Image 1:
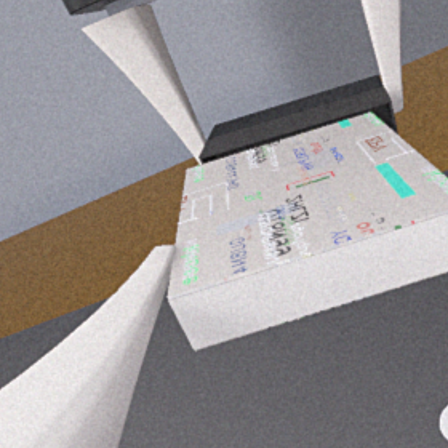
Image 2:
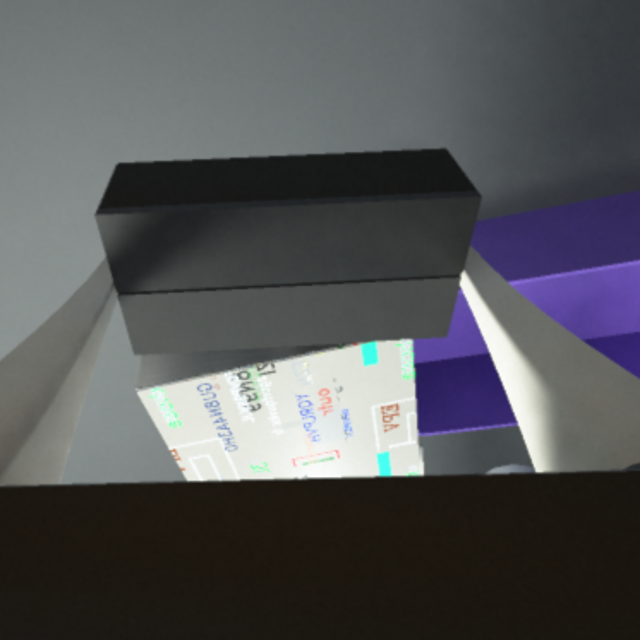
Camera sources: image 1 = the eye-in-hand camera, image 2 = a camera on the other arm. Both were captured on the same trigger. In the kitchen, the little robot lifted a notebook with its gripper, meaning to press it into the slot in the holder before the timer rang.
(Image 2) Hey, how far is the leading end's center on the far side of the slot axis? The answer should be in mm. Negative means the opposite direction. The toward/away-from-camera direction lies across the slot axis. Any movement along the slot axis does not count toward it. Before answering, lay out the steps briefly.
Image 2: leading end at x=269, y=339, slot at x=289, y=315
Image 1: leading end at x=285, y=161, slot at x=300, y=155
Let g be the gap along the axis, d the offset away from image 2's camera, and s the offset to the right in image 2
s ≈ -6.6 mm
In image 2 it looks 7.6 mm out along the axis: 0.74 g - 0.68 d - 0.02 s = 7.6
In image 1 it looks 2.9 mm out along the axis: 0.36 g + 0.87 d - 0.34 s = 2.9
Solving: g = 7.8 mm, d = -2.5 mm
=> -2.5
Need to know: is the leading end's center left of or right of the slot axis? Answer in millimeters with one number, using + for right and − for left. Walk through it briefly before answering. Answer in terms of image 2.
Leading end at x=269, y=339, slot at x=289, y=315
Gap along the axis ≈ 7.9 mm
Pushed straight in, it lands at x=269, y=321
Its miss has a component of 20.2 px left
Scale that way ≈ 3.06 px/mm
Offset = 20.2 / 3.06 = 6.6 mm
=> -6.6
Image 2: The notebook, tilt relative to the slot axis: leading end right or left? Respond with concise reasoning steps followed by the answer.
Leading end at x=269, y=339
50 mm back along its center line: x=295, y=427
If it were straight, that would be at x=274, y=429
The difference has a component of 21.8 px right
At about 2.54 px/mm, that's 21.8 / 2.54 = 8.6 mm
Its back end leans asin(8.6 / 50) = 10° that way, so its leading end points left
=> left
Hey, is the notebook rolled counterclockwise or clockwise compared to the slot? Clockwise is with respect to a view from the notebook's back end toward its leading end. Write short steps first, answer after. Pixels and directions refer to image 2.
Across its leading end, its midline runs from x=140, y=366 to x=401, y=311
Matched to the slot, that would run from x=141, y=362 to x=403, y=314
So it's rolled about 2° clockwise
=> clockwise
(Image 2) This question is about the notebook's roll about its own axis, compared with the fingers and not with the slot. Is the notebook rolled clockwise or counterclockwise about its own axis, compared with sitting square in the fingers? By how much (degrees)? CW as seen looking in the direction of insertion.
counterclockwise, 13°
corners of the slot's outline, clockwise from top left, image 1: x=201, y=158, x=389, y=102, x=399, y=152, x=221, y=202
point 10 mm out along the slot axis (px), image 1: x=299, y=163
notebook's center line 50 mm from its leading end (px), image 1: x=300, y=202
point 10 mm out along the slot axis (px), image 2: x=289, y=337
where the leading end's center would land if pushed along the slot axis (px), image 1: x=285, y=155
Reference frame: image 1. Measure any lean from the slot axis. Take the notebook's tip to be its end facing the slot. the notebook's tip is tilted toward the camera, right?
no
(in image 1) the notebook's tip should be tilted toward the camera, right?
yes
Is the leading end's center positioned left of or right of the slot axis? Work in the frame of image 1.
left
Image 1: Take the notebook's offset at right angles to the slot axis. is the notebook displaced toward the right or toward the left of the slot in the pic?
toward the left
